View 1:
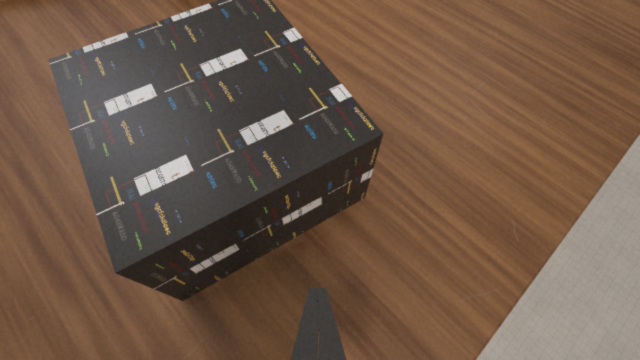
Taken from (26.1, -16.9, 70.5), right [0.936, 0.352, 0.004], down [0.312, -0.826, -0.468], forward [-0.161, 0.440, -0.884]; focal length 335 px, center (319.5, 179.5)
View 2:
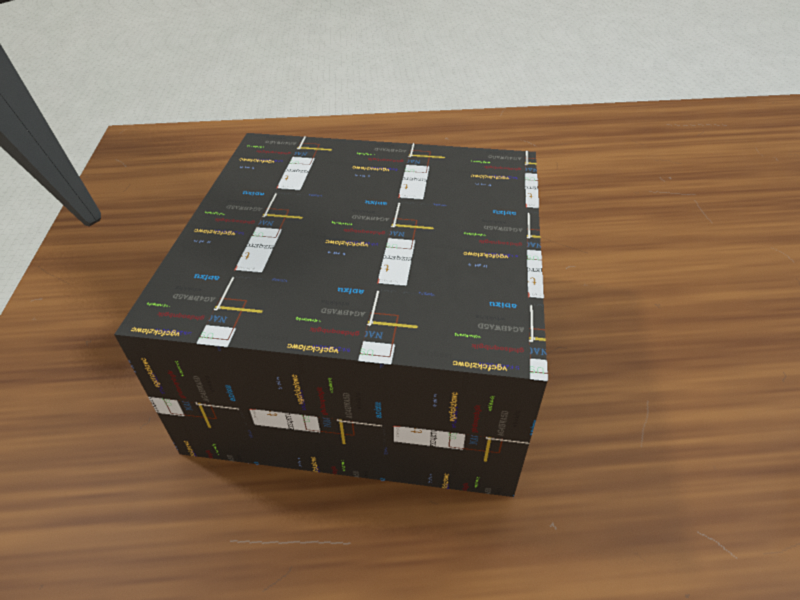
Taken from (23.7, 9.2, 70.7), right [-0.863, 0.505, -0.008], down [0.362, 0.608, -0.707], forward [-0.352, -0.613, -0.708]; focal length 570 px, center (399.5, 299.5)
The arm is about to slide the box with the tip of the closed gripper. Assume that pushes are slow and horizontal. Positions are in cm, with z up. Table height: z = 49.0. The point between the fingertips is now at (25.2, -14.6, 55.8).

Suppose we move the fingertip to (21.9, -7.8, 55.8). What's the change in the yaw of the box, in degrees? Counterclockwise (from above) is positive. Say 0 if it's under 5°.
11

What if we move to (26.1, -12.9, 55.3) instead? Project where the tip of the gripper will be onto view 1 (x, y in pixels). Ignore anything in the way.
(349, 264)

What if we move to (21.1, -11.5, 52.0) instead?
(271, 225)
